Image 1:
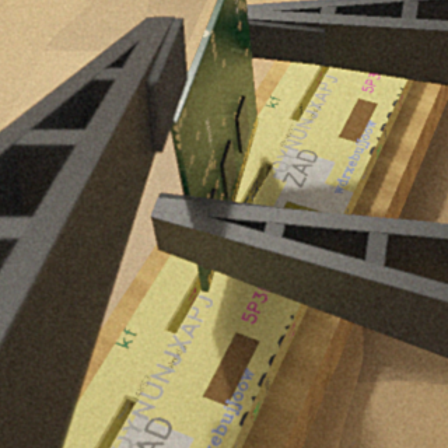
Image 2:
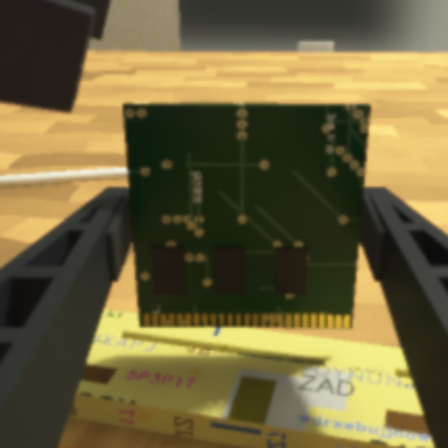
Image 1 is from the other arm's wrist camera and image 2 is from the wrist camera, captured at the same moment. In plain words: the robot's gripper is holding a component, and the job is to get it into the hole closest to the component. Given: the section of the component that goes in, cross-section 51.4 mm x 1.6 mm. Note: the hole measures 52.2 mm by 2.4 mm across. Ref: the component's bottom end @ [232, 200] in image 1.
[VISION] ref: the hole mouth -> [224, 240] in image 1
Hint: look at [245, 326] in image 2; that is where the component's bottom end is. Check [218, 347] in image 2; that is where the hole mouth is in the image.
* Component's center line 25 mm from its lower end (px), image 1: [223, 129]
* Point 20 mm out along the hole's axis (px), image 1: [216, 187]
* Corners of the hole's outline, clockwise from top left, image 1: [265, 161], [273, 164], [175, 333], [166, 329]
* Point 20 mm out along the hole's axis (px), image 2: [217, 277]
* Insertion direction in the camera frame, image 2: [0.00, 0.92, 0.40]
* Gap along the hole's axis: 6.9 mm
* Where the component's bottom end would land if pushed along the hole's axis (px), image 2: [245, 350]
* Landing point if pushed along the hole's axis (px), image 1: [234, 218]
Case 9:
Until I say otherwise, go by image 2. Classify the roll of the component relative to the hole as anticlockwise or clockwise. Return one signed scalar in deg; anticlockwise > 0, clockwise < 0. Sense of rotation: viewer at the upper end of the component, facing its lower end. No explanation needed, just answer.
13
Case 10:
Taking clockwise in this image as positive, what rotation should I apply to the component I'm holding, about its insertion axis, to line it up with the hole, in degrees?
+13°
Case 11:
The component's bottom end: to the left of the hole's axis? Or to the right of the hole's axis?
Right
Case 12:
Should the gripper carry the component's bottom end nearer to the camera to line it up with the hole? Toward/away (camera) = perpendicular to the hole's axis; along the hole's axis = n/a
No
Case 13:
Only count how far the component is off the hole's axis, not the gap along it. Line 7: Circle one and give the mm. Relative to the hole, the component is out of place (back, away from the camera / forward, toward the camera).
Forward, toward the camera, 1.2 mm
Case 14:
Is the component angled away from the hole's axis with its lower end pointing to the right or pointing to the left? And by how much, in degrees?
0°
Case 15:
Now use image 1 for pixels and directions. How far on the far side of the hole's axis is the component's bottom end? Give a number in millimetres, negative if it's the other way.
5.9
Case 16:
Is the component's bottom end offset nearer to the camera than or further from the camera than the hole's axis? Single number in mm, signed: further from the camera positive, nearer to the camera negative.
5.9
